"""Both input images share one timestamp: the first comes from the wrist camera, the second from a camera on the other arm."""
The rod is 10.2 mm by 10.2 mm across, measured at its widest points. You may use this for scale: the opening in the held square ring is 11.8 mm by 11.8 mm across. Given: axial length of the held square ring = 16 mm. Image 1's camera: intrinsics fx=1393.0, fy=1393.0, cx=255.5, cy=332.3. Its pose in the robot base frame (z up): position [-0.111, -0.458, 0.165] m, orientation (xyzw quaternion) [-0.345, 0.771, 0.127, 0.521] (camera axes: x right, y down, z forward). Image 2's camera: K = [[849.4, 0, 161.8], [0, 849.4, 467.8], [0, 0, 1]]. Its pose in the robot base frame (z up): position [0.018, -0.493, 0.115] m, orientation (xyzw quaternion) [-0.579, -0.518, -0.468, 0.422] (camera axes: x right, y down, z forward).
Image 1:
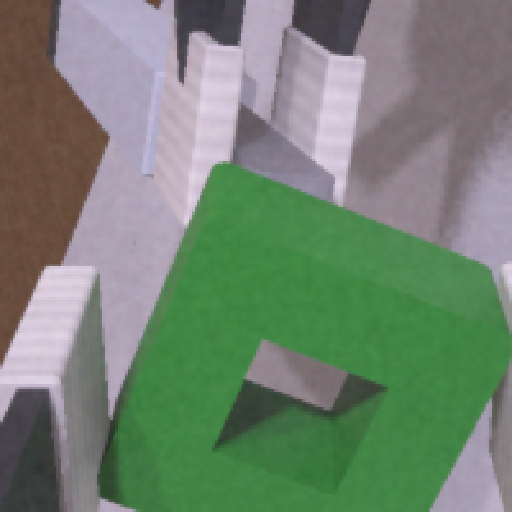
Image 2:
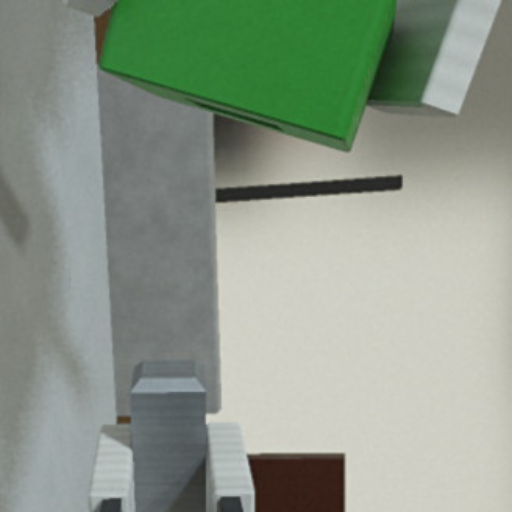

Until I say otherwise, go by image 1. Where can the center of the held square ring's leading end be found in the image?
(298, 340)

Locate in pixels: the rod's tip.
(292, 218)

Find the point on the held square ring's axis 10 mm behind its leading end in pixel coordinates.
(299, 386)

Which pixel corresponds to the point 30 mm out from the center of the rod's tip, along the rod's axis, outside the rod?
(381, 303)

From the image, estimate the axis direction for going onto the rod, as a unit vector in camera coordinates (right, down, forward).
[-0.28, -0.36, 0.89]

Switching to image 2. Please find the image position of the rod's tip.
(168, 369)

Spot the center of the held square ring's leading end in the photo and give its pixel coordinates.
(236, 115)

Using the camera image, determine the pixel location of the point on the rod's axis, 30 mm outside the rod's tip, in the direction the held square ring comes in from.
(164, 137)

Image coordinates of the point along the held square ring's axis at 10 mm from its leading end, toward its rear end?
(261, 29)

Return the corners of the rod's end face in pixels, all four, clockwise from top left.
(143, 360), (195, 359), (195, 378), (140, 378)

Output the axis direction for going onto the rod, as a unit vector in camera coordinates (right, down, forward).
[0.02, 0.89, 0.45]

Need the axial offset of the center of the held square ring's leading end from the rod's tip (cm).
3.21 cm

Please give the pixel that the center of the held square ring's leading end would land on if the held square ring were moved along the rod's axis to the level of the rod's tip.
(232, 359)

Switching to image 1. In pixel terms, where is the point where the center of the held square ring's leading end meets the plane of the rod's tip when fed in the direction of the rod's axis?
(217, 242)

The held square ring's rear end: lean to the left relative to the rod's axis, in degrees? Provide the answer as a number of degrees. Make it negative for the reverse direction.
17

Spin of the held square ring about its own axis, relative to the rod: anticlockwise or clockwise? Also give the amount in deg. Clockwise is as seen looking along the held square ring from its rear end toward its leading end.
clockwise, 13°

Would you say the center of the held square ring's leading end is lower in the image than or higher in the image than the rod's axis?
lower

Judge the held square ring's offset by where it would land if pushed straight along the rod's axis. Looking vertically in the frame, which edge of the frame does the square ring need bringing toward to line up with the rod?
The top edge

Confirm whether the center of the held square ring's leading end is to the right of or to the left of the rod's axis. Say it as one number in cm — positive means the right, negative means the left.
-0.94

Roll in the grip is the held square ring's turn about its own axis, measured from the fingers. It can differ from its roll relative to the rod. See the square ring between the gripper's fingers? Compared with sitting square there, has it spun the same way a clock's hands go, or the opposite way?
It has spun the same way as a clock's hands, by 23°.

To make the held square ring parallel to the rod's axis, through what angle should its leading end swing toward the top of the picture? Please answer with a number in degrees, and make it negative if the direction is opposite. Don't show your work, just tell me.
-3

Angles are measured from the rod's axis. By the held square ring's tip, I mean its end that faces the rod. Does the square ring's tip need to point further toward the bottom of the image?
Yes

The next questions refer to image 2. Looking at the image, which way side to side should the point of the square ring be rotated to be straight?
Right

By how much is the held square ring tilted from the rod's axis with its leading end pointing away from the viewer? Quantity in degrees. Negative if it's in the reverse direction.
-6
